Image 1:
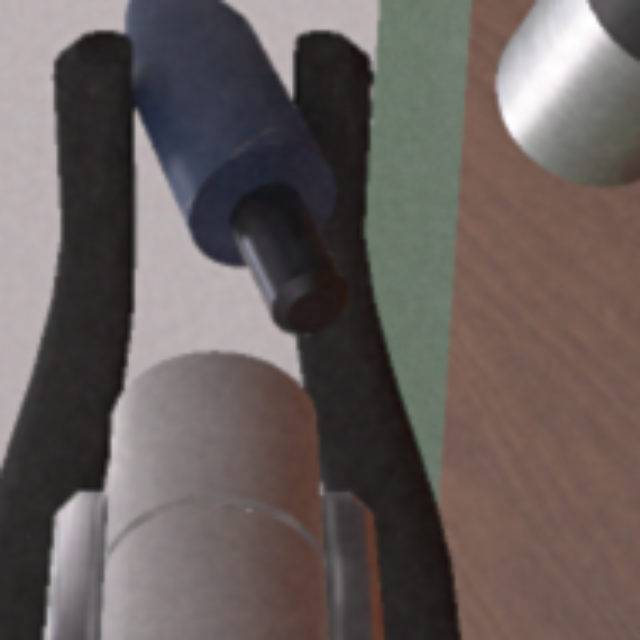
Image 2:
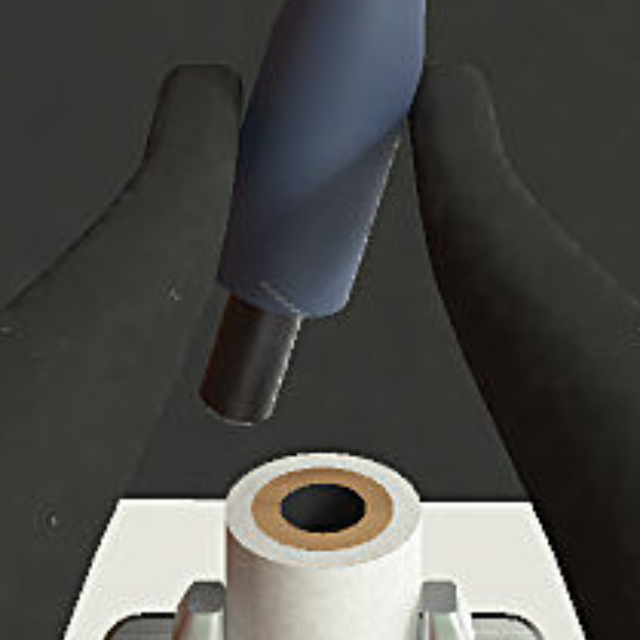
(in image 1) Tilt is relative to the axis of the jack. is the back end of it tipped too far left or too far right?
left
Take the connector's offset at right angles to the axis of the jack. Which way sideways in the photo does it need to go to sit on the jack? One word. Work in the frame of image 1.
left
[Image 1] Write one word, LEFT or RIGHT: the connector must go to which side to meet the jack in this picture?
LEFT
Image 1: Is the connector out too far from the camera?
No
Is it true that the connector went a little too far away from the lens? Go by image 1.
No
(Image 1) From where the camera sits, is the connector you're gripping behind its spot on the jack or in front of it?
In front
